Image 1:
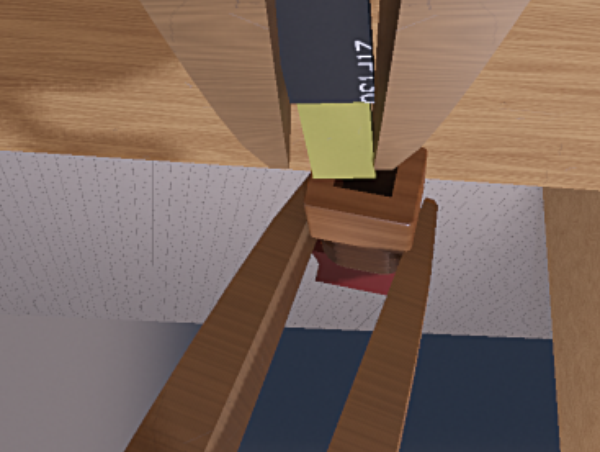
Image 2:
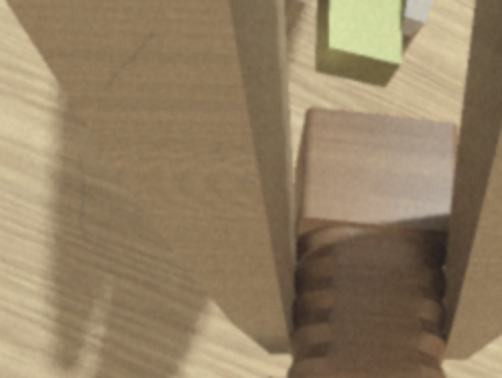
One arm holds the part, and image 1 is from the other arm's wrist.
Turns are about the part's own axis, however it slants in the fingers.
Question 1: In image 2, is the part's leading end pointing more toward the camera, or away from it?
Away
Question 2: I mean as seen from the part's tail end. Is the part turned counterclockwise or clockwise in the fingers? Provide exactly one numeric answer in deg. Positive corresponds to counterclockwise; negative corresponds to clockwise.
-8.2
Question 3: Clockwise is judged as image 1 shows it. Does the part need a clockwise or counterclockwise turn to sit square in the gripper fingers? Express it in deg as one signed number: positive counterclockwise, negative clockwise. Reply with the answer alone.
-8.2
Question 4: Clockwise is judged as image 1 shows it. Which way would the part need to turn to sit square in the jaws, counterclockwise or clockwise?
Clockwise
